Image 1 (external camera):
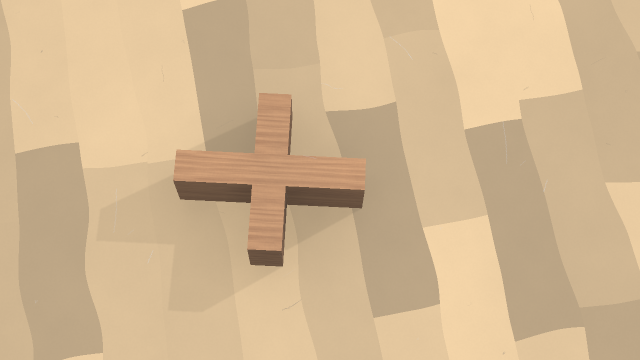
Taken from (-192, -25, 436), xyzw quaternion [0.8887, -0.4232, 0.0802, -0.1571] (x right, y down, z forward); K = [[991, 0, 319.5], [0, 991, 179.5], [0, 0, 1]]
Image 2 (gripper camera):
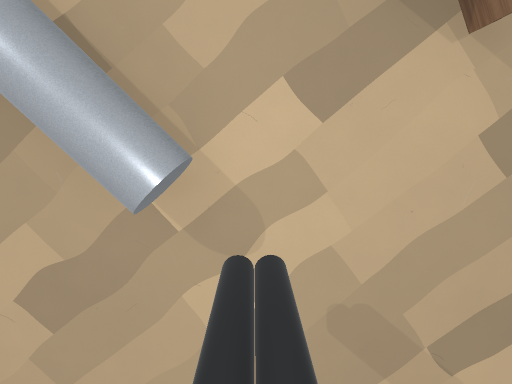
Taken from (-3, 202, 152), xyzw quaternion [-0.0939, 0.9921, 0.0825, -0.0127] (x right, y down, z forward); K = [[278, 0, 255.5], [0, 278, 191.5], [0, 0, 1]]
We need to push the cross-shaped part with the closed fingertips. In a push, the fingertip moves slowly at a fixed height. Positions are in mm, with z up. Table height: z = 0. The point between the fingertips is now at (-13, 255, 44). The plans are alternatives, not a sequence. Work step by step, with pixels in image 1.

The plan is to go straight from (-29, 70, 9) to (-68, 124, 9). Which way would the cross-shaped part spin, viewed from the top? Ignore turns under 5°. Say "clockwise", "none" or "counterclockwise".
Center of mass: (271, 179)
Path: (371, 122) to (229, 115)
Looking along the push, its line passes 32 mm right of the center of mass.
Pushing on the right turns it counterclockwise.
Answer: counterclockwise

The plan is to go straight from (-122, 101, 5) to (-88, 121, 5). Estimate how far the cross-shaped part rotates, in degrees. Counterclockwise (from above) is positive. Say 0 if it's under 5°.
Center of mass: (271, 179)
Path: (191, 232) to (207, 153)
Looking along the push, its line passes 32 mm left of the center of mass.
Pushing on the left turns it clockwise.
Answer: -40
